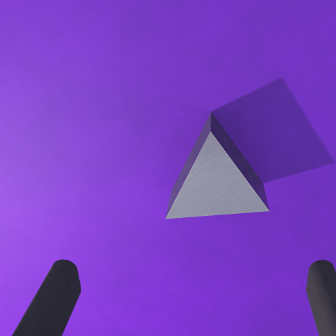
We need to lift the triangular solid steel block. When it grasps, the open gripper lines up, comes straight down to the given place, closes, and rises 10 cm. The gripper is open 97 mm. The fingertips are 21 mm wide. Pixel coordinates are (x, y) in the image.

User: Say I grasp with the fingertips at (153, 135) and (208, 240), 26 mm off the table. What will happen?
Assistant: It slips out of the fingers as they lift.
